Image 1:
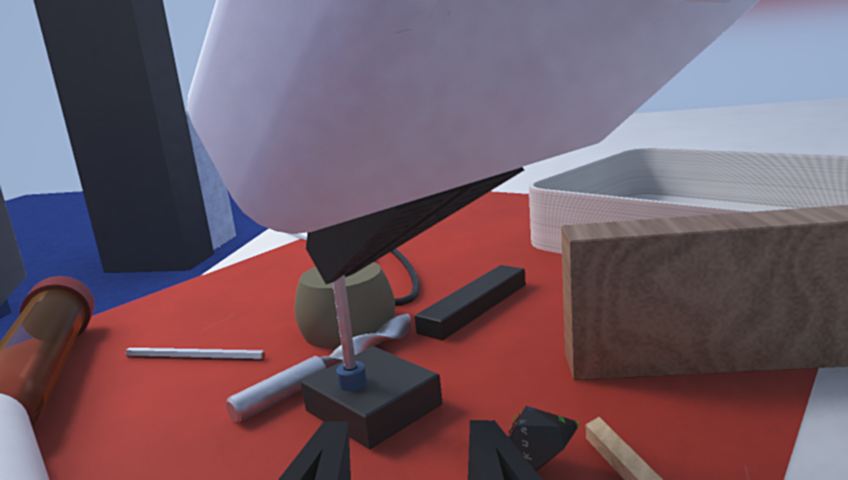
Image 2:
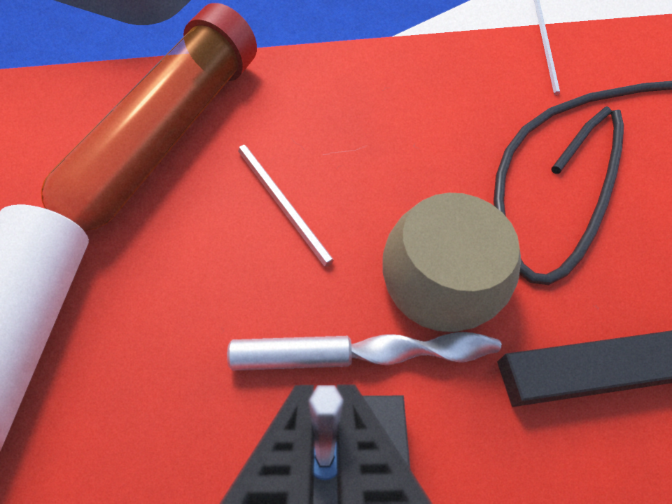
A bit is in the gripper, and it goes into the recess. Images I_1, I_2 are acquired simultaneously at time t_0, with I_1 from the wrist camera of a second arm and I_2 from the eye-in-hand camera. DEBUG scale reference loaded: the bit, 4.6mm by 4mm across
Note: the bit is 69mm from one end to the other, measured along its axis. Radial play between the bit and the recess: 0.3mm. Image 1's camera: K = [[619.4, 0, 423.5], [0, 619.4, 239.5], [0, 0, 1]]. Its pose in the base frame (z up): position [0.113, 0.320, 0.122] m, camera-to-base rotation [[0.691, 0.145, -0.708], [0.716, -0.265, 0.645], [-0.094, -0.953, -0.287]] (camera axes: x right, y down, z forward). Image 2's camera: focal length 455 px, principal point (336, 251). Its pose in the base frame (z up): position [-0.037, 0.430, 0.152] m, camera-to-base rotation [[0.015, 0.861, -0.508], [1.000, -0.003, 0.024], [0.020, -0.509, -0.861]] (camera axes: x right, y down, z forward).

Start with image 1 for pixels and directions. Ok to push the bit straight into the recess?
Yes. It's lined up and straight, so slide it straight in.
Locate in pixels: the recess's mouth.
(350, 367)
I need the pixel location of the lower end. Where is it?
(350, 366)
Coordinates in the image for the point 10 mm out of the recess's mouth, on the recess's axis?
(346, 341)
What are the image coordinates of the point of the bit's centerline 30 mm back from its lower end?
(339, 286)
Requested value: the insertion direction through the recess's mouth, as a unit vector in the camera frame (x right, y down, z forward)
[0.09, 0.95, 0.29]
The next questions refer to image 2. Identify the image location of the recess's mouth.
(324, 457)
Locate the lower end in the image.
(324, 457)
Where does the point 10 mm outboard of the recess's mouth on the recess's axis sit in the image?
(324, 452)
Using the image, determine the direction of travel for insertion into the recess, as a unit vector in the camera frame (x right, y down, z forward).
[-0.02, 0.51, 0.86]
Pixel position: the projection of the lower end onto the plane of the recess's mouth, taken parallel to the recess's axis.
(324, 457)
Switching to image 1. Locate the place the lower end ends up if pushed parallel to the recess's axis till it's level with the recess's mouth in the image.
(350, 367)
